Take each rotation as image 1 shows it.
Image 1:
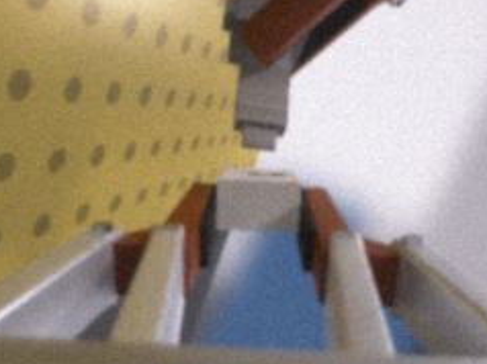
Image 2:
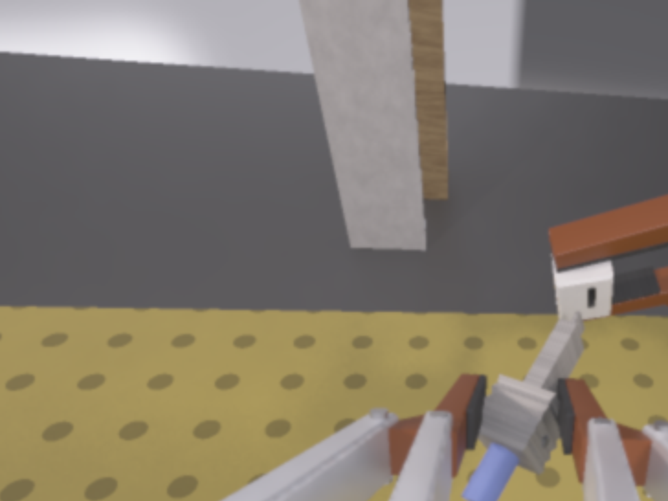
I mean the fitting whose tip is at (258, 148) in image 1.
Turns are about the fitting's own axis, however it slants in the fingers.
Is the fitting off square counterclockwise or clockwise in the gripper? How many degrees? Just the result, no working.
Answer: Clockwise, 19 degrees
